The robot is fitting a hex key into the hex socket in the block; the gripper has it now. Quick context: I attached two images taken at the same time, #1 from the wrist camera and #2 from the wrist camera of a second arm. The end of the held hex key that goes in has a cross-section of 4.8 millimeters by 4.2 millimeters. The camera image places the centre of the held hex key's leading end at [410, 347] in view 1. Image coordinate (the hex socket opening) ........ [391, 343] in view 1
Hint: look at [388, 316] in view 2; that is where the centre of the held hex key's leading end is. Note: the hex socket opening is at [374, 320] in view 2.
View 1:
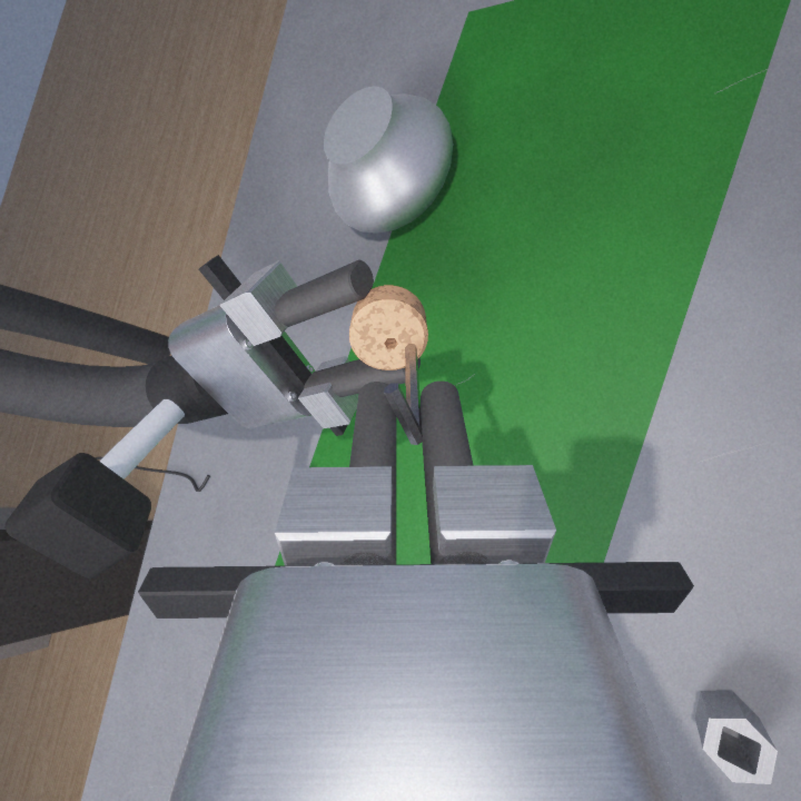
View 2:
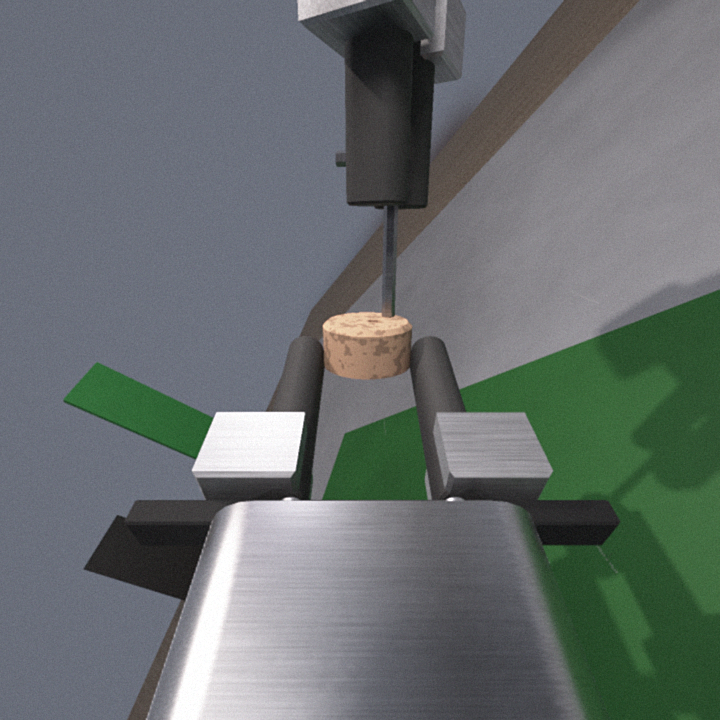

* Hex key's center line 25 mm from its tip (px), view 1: [412, 383]
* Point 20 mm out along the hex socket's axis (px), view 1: [390, 370]
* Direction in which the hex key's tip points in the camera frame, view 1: [0.00, -0.60, 0.80]
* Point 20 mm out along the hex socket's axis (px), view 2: [375, 262]
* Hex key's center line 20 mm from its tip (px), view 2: [389, 260]
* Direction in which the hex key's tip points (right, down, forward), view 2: [0.00, 0.94, 0.33]
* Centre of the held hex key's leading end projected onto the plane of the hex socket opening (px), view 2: [388, 317]
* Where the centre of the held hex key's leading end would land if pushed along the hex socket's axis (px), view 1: [410, 347]
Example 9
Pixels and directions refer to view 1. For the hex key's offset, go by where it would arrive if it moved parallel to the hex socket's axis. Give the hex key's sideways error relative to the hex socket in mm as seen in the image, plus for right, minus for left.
+7.9 mm
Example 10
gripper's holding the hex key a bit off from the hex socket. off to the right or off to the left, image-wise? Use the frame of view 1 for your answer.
to the right
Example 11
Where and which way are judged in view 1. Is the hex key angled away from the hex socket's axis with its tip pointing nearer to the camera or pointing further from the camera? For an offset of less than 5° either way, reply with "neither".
neither
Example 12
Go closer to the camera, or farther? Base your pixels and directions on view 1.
Closer.
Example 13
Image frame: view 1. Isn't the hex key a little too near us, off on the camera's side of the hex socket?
No
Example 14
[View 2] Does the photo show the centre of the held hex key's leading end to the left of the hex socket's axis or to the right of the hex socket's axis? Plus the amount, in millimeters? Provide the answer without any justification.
Right, 4.9 mm
